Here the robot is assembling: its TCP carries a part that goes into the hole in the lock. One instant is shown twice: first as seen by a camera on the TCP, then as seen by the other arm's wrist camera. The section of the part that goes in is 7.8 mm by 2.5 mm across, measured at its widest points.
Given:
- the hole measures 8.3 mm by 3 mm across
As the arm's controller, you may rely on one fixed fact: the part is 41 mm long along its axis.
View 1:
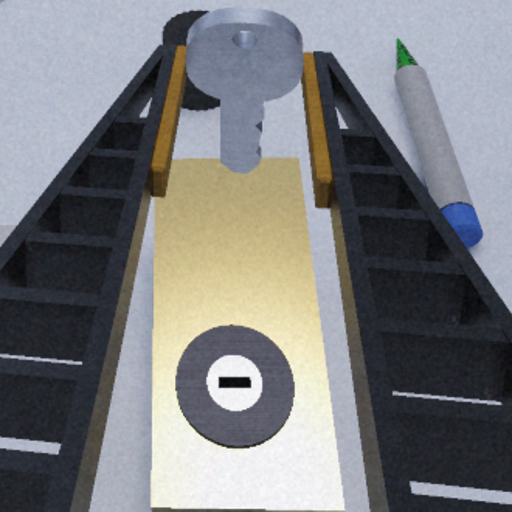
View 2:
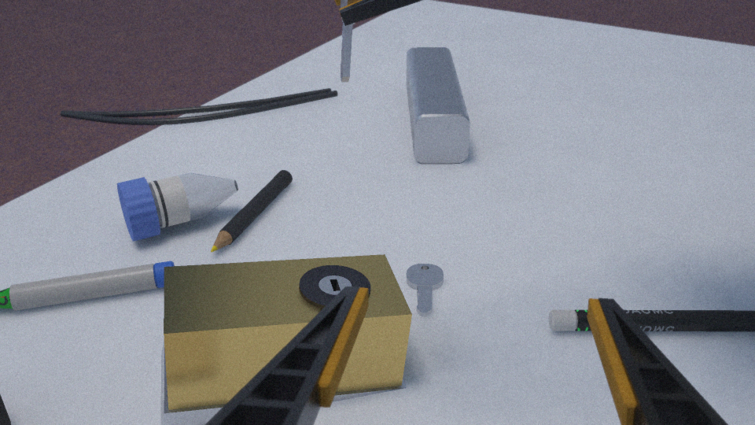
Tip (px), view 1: (240, 167)
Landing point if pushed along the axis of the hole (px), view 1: (234, 372)
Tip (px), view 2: (344, 81)
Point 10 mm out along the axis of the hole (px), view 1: (235, 365)
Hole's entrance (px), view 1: (234, 382)
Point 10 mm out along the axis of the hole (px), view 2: (336, 265)
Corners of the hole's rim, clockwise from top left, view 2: (329, 279), (336, 279), (340, 290), (333, 291)
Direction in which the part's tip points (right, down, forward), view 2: [-0.07, 0.86, 0.50]
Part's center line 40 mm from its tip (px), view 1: (245, 17)

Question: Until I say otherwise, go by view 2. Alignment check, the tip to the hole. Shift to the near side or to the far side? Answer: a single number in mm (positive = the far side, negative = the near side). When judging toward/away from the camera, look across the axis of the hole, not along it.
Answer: 0.5

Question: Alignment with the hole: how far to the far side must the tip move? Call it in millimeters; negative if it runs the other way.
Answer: 0.5
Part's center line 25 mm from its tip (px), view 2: (348, 10)
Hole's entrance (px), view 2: (335, 285)
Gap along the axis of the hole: 89.4 mm
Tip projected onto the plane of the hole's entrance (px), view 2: (329, 285)
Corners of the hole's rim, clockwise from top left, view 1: (217, 376), (250, 376), (251, 388), (218, 388)
